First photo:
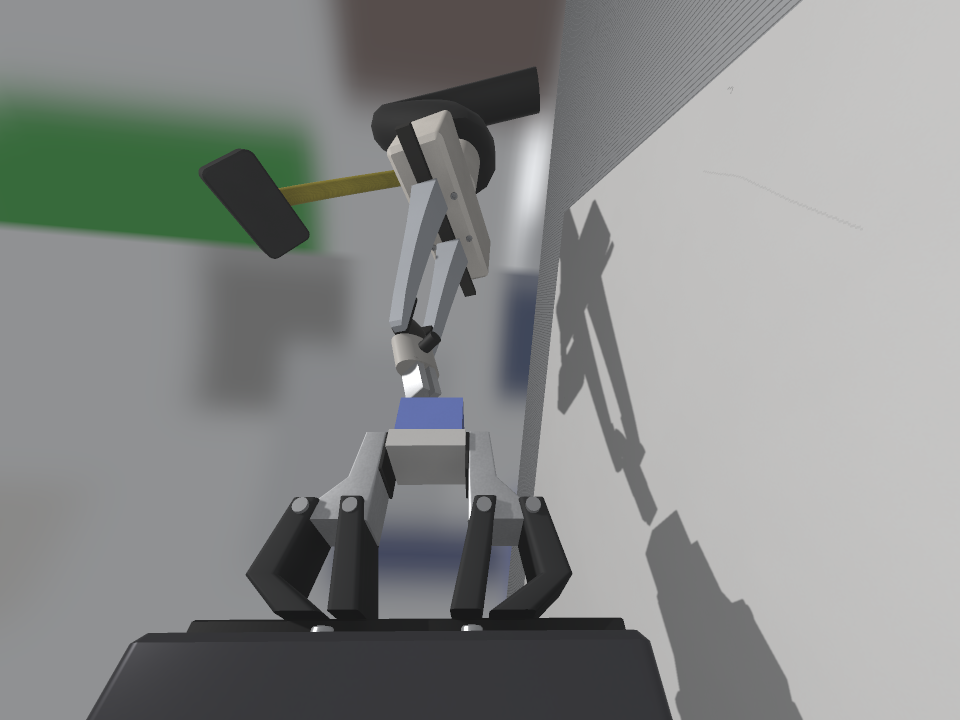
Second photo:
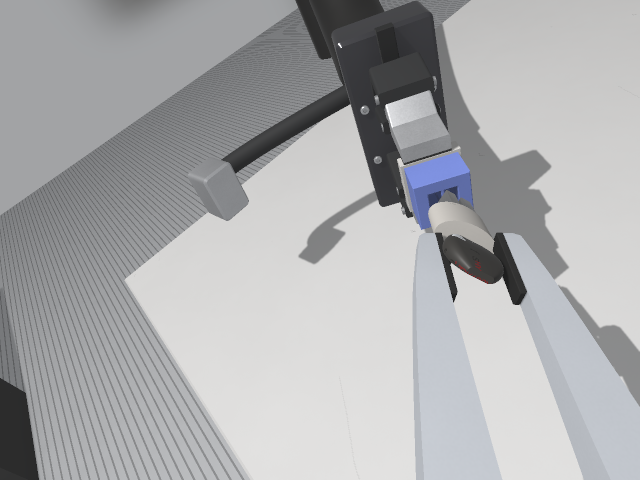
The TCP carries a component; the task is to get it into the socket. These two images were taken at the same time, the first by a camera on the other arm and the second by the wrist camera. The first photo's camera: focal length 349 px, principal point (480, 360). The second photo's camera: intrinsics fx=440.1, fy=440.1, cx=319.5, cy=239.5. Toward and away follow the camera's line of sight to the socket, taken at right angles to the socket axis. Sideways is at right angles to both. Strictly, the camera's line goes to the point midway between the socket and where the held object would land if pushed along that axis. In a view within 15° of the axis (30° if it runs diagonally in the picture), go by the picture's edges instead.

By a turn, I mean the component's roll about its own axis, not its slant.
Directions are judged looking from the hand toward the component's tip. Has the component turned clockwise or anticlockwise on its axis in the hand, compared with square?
clockwise

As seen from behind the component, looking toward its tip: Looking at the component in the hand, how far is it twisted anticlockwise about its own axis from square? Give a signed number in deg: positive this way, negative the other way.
-26

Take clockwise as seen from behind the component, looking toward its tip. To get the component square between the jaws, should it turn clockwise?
no

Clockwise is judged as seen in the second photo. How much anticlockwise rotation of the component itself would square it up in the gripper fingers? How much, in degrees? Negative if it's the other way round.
26
